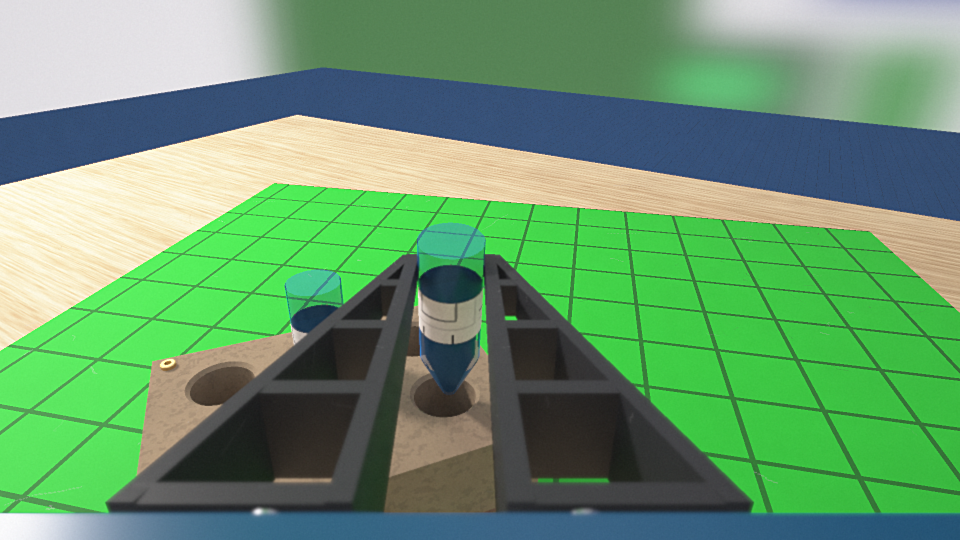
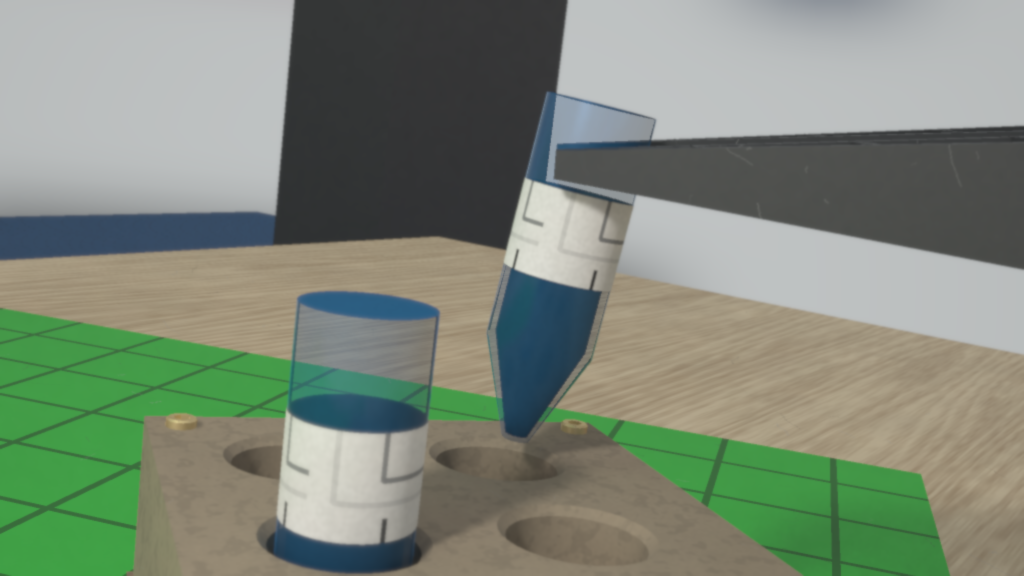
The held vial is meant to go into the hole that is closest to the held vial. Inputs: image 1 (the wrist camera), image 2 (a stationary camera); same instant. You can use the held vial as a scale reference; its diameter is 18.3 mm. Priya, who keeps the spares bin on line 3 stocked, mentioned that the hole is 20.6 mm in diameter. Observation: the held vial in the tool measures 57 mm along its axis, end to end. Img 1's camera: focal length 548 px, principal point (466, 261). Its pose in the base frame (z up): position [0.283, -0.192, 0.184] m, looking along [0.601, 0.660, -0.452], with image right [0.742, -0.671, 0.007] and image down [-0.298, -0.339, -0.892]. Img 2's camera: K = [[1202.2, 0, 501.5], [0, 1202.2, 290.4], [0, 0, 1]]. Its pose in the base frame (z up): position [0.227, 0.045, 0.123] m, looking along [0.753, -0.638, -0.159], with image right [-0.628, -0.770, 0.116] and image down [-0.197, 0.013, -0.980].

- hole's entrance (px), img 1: (445, 392)
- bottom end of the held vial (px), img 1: (449, 389)
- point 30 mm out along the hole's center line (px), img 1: (443, 315)
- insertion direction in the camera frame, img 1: [-0.01, 0.89, 0.45]
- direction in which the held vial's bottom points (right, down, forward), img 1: [-0.03, 0.83, 0.56]
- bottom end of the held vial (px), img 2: (515, 438)
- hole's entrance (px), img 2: (497, 457)
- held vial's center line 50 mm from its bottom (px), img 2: (590, 148)
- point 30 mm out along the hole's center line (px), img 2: (518, 282)
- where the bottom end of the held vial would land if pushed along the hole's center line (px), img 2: (512, 457)
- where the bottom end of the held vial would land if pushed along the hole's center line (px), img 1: (449, 397)
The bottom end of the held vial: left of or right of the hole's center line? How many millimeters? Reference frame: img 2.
right, 2.5 mm
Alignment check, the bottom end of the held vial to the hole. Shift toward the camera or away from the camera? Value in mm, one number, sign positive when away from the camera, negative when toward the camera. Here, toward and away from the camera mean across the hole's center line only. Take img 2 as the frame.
-1.5
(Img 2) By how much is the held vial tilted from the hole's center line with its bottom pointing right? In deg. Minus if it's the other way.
-7.5
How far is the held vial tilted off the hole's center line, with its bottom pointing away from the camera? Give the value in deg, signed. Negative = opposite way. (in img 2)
-1.1
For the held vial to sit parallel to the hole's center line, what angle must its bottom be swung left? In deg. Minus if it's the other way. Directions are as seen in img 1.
-0.9
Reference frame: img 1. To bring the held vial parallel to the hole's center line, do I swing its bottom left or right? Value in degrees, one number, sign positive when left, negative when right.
-0.9
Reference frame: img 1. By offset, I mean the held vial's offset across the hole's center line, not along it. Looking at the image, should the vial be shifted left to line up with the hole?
Yes
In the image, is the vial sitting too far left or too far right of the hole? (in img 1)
Right
